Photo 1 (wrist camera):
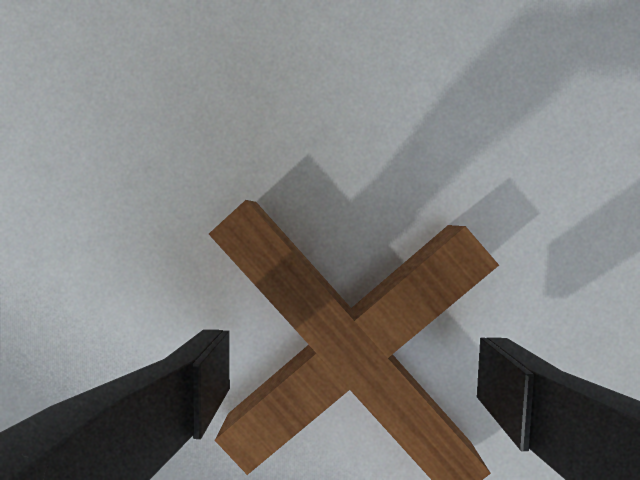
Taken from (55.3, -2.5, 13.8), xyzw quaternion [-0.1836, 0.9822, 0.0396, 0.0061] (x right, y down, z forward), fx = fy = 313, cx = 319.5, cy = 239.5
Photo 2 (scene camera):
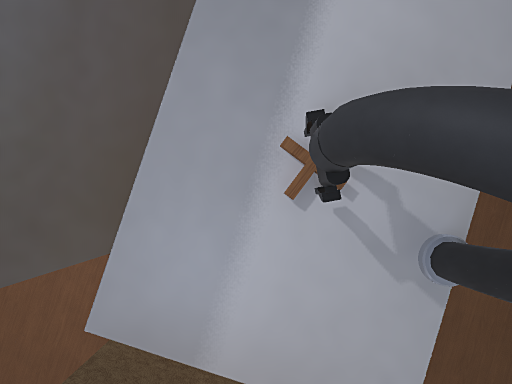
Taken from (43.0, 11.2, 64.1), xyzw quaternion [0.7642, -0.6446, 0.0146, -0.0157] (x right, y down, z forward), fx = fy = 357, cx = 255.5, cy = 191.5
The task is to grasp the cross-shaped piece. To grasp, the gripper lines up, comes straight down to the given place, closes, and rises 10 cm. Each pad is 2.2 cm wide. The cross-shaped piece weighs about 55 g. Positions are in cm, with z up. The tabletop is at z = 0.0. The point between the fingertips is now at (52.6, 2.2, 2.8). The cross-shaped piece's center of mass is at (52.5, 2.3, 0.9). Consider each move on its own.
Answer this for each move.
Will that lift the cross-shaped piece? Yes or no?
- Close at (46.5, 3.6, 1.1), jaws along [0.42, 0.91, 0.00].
Yes
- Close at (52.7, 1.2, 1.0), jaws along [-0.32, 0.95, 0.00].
Yes
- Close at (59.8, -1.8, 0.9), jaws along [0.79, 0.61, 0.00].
No
